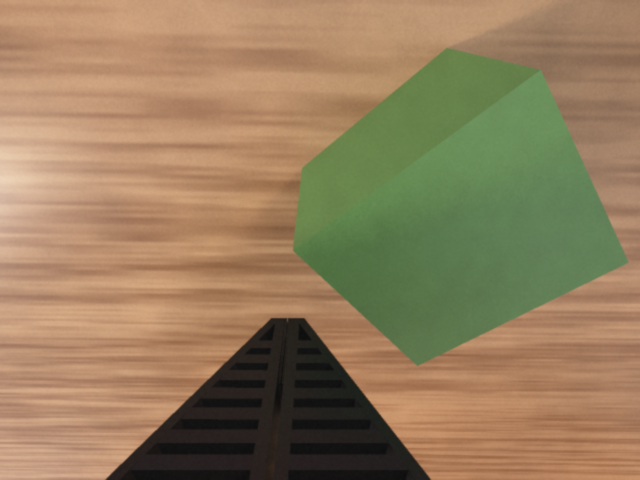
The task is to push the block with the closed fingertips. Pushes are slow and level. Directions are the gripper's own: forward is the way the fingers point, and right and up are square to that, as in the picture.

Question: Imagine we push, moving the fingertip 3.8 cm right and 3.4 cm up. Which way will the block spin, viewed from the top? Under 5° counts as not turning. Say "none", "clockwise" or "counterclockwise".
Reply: none

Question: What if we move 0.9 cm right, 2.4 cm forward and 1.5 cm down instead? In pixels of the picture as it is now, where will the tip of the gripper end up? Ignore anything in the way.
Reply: (315, 315)

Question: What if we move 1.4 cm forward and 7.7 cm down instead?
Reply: (297, 419)

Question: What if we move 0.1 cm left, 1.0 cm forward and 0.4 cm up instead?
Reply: (288, 304)

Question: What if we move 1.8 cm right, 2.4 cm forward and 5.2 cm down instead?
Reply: (333, 370)
